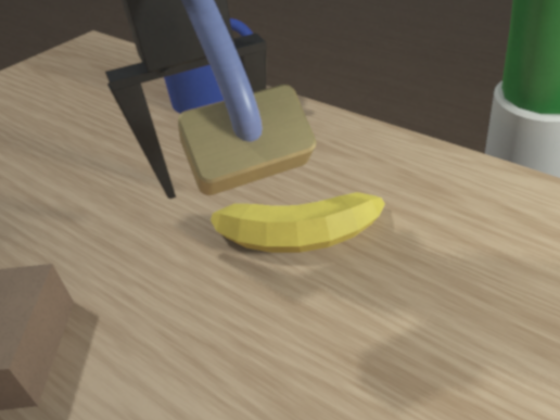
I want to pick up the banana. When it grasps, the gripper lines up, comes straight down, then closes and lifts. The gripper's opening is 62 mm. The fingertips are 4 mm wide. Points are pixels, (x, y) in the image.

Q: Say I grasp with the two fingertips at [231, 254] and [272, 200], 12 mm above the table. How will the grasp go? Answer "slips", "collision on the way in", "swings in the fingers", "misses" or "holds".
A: holds
